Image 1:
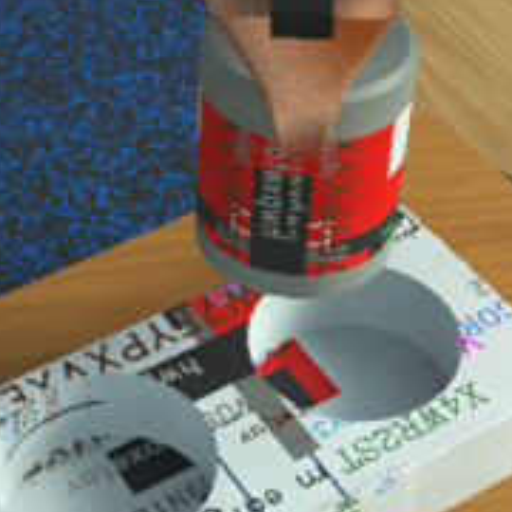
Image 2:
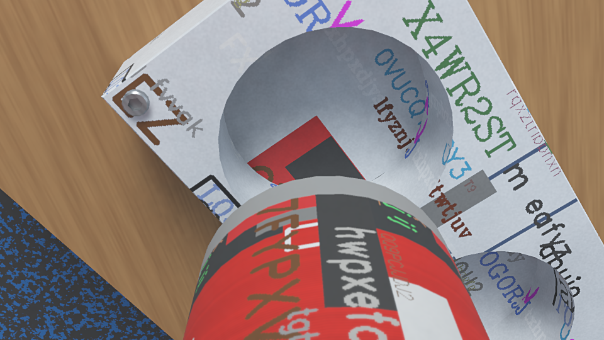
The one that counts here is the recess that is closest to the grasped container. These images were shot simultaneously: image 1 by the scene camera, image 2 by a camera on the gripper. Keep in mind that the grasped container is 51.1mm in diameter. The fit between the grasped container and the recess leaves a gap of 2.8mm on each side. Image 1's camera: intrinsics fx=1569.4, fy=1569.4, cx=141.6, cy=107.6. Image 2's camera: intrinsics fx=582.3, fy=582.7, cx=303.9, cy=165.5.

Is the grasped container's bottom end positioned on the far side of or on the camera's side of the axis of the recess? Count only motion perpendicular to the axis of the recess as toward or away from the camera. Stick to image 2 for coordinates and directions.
Far side

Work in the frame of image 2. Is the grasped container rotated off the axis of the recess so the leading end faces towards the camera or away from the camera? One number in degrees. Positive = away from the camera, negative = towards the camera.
+4

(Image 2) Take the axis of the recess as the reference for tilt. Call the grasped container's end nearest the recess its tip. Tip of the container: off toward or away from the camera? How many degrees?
Away, 4°
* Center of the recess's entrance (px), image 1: (354,337)
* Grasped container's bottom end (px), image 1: (293,235)
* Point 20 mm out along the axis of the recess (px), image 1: (357,285)
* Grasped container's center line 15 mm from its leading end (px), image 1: (296,190)
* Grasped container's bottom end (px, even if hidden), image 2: (326,284)
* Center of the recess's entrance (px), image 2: (337,144)
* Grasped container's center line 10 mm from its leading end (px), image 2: (328,315)
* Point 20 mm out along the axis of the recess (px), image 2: (349,184)
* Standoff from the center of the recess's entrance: 31.2 mm
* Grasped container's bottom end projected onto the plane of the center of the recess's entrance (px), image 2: (312,205)
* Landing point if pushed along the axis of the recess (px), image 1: (292,319)

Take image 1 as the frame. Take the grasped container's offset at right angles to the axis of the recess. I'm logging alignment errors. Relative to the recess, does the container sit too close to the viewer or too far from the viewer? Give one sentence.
It sits too far from the viewer.

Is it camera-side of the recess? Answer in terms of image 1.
No.
